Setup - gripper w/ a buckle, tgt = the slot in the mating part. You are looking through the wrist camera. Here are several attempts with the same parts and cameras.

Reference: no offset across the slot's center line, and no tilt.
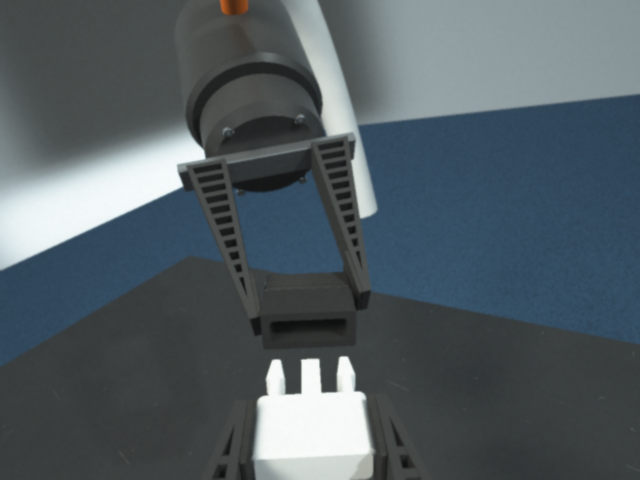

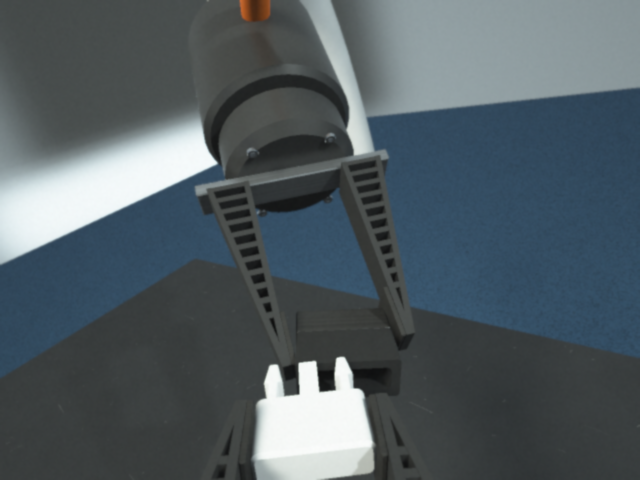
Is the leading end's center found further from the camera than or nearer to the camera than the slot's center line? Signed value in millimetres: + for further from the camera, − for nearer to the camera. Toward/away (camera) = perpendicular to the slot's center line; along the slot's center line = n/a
-6.1
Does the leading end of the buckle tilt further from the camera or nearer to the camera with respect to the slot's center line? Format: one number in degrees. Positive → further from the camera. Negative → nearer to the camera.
4
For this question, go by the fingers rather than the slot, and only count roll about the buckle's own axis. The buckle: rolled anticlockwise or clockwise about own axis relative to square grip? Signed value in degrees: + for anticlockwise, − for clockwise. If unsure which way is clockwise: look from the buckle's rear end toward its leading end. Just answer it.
4
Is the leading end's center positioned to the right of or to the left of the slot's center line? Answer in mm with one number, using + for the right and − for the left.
-13.1
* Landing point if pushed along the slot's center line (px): [308, 369]

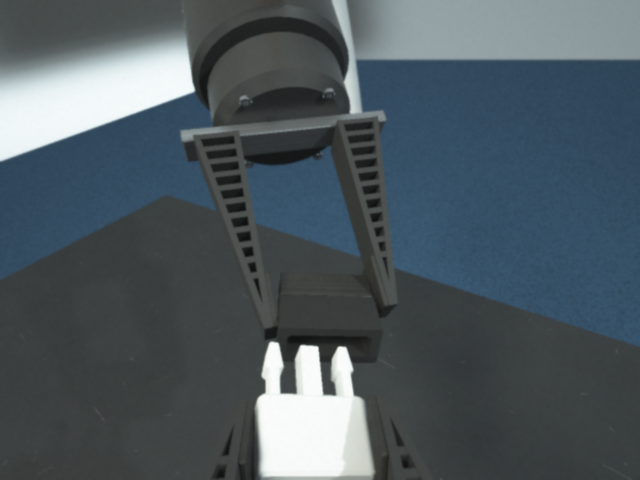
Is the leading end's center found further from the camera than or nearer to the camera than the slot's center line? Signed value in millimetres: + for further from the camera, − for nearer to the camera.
-6.3
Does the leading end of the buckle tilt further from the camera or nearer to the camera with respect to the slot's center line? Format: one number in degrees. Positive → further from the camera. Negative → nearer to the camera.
-13
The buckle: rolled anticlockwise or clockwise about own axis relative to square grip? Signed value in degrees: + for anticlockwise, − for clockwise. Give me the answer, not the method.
-15
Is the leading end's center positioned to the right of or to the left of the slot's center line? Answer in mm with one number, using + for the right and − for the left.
-7.7
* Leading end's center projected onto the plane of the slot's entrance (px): [305, 334]

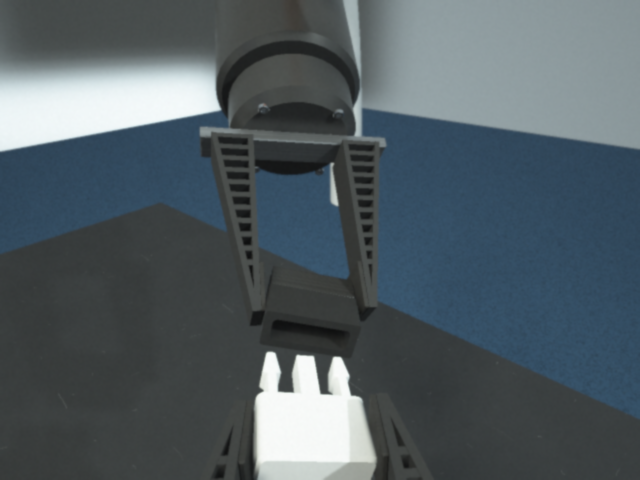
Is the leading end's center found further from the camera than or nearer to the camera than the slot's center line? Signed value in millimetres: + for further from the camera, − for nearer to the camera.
-3.5
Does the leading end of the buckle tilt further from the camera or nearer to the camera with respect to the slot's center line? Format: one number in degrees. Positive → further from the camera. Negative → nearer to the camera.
-1
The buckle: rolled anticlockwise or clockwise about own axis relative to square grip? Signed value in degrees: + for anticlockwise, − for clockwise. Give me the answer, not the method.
-13
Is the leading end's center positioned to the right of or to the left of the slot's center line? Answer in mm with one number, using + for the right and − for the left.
-2.6
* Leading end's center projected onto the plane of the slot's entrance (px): [302, 327]

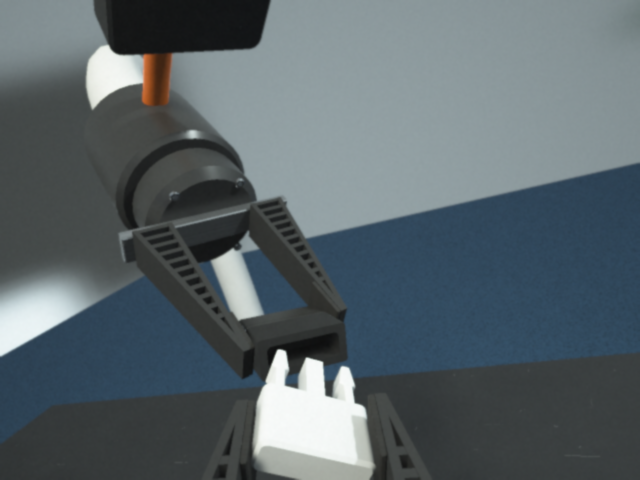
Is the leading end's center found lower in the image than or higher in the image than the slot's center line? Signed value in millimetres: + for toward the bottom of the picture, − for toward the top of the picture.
-2.0
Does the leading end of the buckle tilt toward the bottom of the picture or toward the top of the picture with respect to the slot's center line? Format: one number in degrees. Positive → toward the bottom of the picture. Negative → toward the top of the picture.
-18
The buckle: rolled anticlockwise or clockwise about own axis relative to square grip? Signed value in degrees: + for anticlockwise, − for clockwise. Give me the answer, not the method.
-21
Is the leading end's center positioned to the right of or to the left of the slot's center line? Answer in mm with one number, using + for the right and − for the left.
-6.1
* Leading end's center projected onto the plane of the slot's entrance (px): [289, 348]
